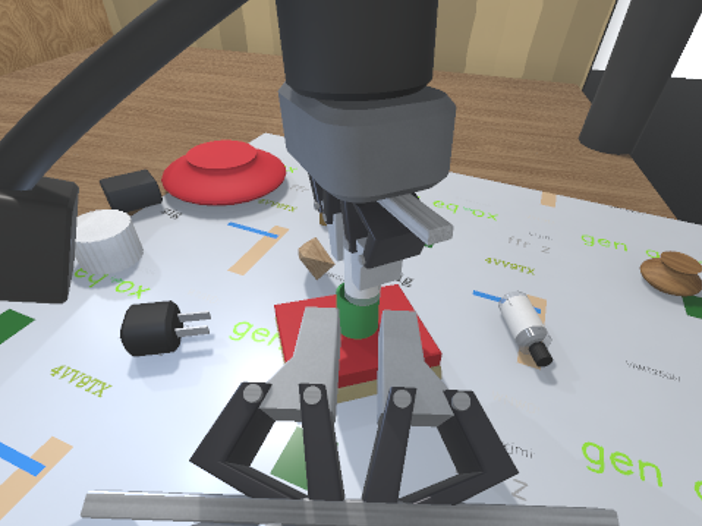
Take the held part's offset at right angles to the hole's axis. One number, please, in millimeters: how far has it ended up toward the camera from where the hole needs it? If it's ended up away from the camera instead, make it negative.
+5.9 mm
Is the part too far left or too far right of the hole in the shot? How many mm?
Right, 2.8 mm
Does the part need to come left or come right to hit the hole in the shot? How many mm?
Left, 2.8 mm
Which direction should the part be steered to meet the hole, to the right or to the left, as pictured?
It should be steered to the left.
